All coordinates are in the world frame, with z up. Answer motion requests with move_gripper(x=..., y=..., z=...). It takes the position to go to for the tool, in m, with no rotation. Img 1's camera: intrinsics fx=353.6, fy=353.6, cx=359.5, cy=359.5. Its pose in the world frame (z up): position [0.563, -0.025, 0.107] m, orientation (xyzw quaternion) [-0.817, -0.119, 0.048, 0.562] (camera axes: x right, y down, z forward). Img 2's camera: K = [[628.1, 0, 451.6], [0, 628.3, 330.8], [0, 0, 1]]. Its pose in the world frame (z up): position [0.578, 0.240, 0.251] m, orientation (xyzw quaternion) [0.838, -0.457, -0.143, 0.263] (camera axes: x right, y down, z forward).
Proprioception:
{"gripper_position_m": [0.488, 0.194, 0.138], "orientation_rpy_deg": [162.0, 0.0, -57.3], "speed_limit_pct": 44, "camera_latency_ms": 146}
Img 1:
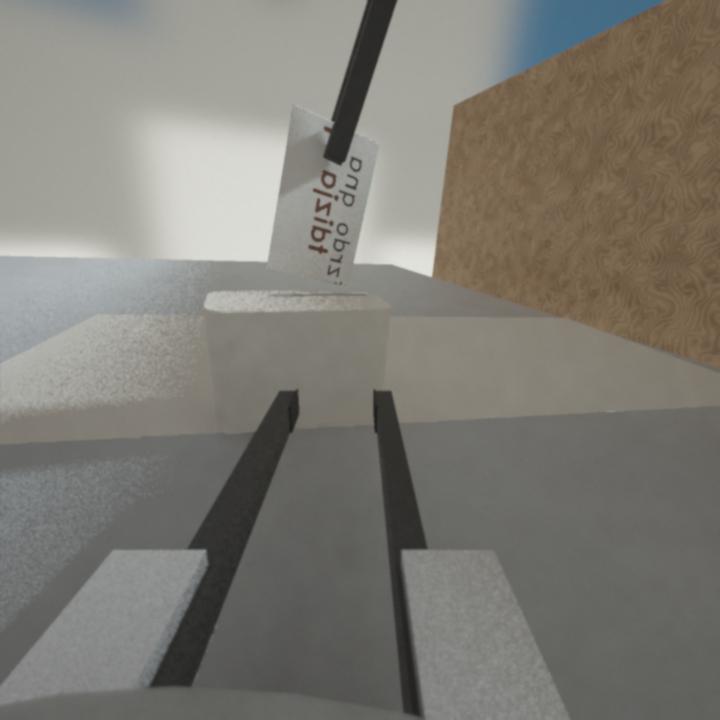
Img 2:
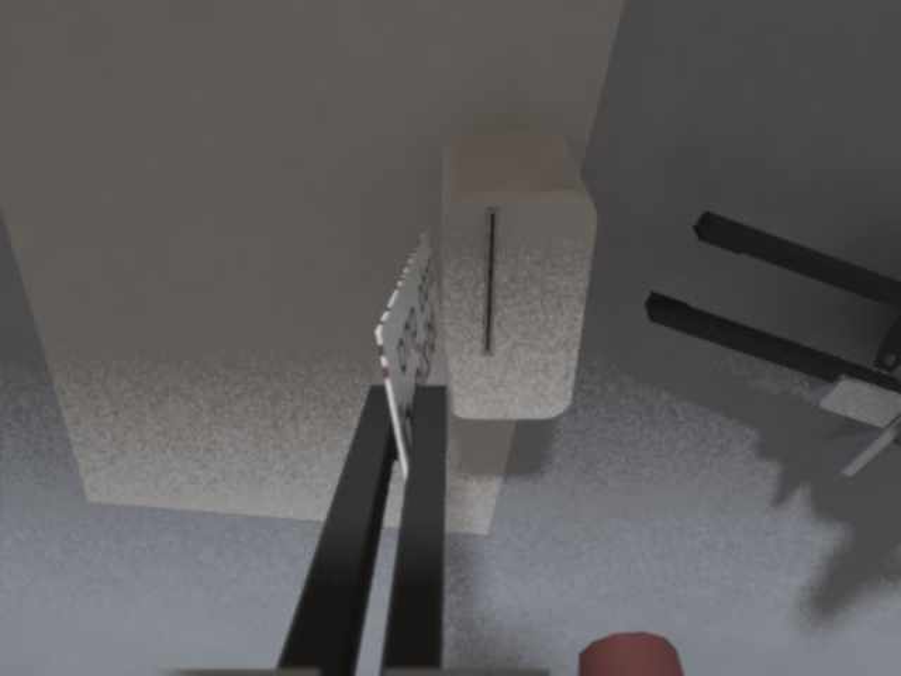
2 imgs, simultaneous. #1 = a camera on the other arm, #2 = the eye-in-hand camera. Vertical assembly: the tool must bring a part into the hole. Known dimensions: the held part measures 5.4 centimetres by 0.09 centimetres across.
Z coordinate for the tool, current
0.138

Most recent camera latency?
146 ms
